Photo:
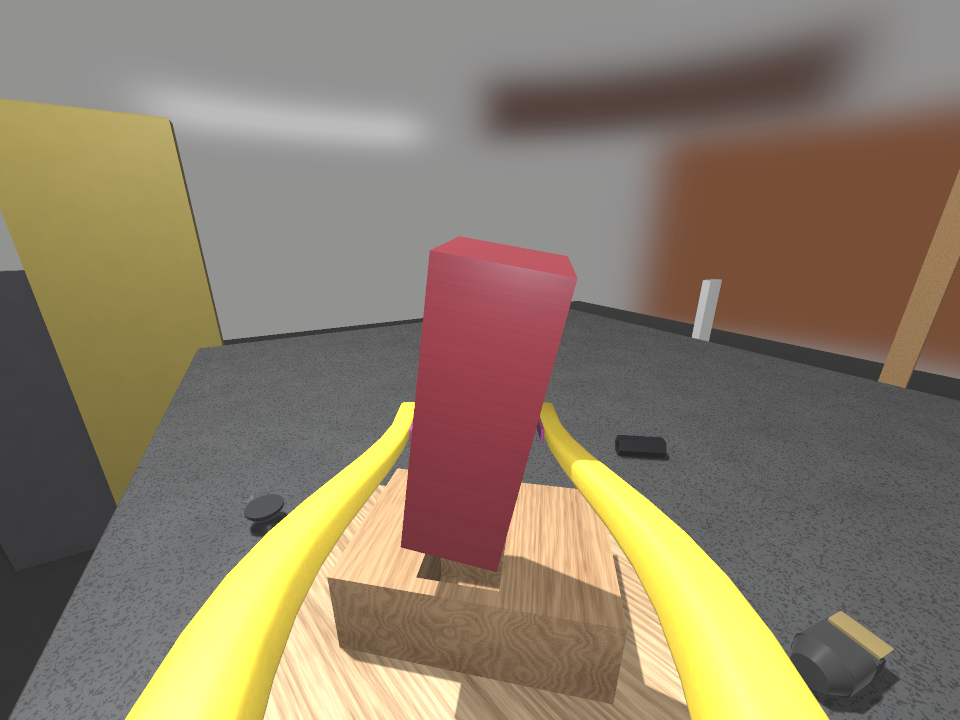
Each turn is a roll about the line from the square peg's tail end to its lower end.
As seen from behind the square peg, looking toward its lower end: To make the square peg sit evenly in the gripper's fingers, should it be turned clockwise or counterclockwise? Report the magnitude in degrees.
9° counterclockwise
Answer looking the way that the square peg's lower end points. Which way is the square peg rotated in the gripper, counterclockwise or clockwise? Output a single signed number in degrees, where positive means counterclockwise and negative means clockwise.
-9
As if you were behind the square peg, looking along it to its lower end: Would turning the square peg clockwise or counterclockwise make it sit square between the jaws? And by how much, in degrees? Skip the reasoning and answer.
9° counterclockwise
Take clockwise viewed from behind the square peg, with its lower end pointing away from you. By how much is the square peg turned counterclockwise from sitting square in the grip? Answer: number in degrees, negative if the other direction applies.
-9
